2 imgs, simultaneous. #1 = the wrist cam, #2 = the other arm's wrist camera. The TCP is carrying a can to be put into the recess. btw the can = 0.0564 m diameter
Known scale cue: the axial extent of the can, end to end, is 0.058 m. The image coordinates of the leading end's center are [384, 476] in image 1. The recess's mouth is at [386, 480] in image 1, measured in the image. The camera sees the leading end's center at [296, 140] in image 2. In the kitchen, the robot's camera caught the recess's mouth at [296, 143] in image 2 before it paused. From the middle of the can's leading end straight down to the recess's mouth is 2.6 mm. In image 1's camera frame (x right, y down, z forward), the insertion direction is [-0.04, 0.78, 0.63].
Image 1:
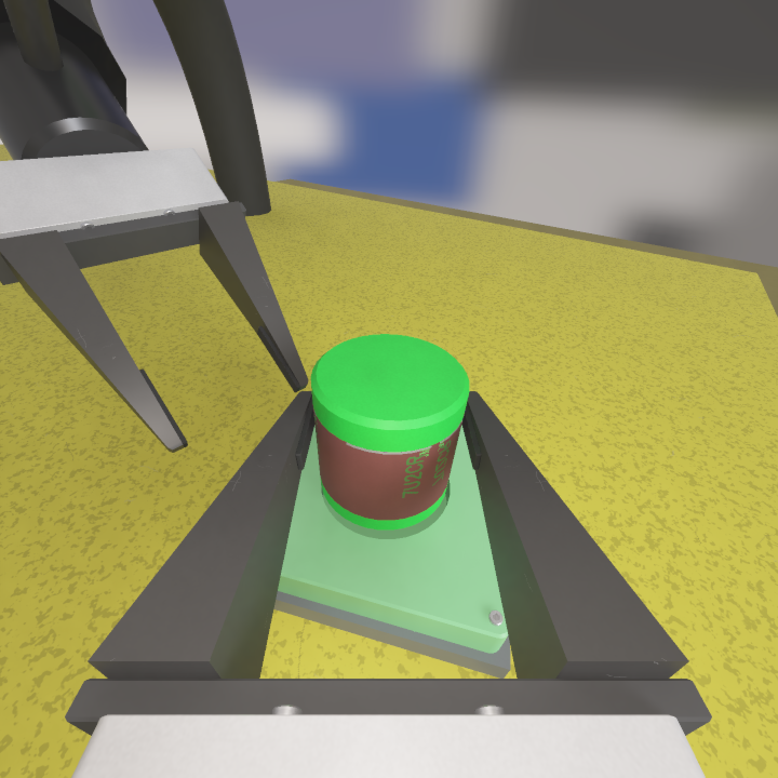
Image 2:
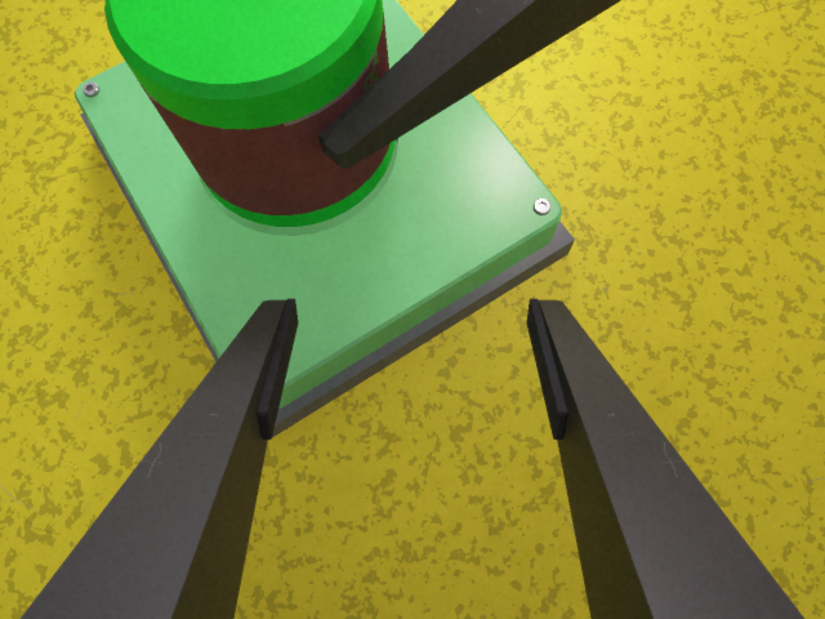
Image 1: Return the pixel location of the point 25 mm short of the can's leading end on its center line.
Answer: [386, 436]

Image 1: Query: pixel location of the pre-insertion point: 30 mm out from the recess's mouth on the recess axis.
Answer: [389, 433]

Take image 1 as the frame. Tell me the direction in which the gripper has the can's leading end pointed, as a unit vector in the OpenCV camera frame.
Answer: [-0.05, 0.78, 0.63]

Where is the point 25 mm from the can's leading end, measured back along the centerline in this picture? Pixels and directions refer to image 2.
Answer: [276, 83]

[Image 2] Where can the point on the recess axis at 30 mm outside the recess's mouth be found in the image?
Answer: [272, 74]

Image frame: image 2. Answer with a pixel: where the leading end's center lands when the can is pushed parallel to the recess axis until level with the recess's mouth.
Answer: [298, 145]

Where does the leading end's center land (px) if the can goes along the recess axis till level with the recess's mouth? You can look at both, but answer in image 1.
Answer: [383, 479]

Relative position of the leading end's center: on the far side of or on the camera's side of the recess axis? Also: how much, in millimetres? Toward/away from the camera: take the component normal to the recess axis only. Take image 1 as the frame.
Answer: 0 mm

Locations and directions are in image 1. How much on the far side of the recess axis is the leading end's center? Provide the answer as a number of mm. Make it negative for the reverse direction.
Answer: 0

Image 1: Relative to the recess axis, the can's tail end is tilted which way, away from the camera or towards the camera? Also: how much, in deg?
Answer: 0°

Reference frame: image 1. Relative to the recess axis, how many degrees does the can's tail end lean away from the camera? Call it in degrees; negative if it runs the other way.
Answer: 0
